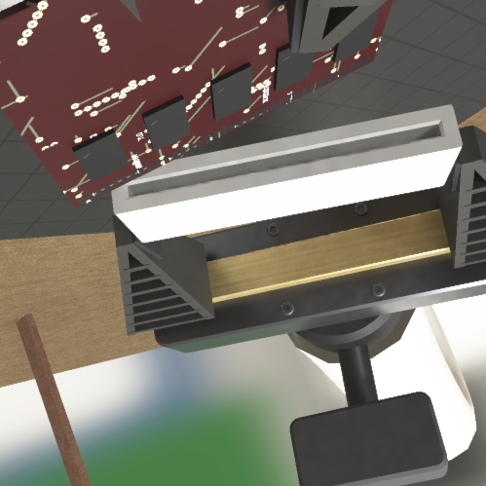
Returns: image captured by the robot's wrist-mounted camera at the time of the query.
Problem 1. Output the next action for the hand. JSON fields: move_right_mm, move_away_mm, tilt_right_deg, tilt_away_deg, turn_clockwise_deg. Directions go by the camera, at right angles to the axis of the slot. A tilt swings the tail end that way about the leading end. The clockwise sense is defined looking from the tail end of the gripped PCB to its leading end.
{"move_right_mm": 10.3, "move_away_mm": -4.3, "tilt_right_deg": -7, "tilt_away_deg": 1, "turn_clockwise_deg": 19}
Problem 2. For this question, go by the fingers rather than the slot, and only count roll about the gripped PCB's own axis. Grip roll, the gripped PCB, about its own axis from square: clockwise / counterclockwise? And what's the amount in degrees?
counterclockwise, 25°
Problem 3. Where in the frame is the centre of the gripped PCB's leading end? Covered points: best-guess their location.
x=226, y=130
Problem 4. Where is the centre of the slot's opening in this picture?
x=280, y=160
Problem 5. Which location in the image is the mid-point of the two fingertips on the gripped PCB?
x=224, y=32
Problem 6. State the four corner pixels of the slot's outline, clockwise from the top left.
x=127, y=184, x=438, y=122, x=441, y=134, x=128, y=196
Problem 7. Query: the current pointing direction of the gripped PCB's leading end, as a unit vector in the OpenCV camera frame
[0.01, 0.22, 0.98]
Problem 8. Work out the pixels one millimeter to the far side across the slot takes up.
3.9
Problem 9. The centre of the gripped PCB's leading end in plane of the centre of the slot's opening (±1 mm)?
no
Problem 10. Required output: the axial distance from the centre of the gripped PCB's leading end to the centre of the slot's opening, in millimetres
13 mm
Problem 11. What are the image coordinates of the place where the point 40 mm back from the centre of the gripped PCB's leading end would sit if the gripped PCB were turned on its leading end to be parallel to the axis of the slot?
x=189, y=18
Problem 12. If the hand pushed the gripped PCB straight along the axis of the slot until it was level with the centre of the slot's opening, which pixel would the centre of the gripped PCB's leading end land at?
x=234, y=155
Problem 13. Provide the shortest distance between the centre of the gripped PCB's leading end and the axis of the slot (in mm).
11 mm
